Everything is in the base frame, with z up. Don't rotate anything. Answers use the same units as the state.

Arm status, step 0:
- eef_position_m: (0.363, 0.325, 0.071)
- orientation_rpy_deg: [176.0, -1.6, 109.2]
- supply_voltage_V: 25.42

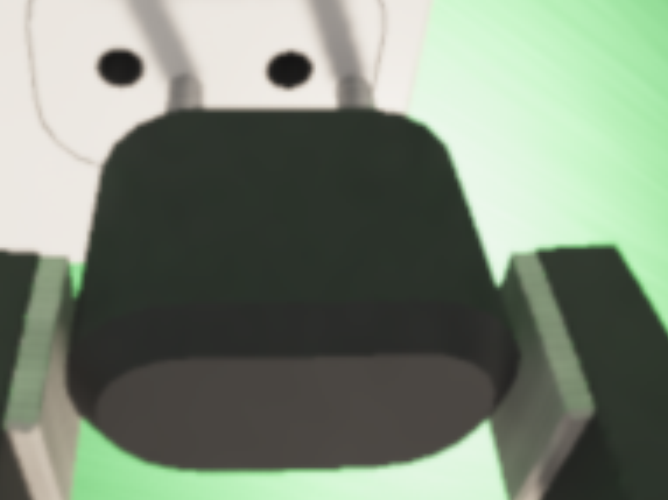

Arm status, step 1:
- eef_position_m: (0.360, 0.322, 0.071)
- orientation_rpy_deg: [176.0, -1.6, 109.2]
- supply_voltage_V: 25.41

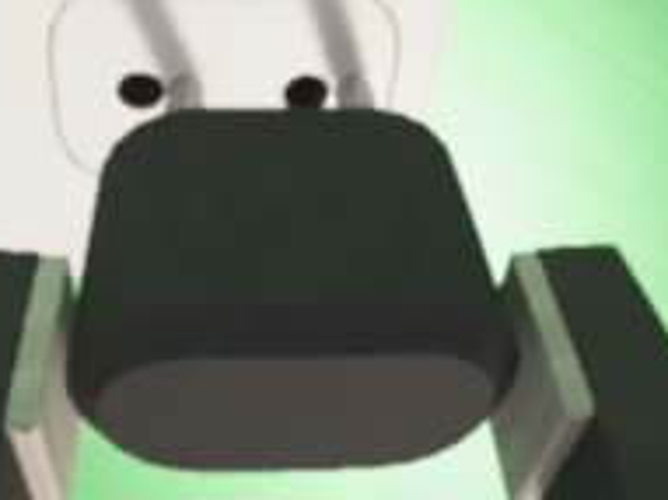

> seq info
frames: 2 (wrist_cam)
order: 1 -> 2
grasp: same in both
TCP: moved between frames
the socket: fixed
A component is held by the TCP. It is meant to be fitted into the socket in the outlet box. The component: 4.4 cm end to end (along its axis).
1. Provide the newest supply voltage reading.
25.41 V
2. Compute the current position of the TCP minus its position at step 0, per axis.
(-0.003, -0.003, 0.000)
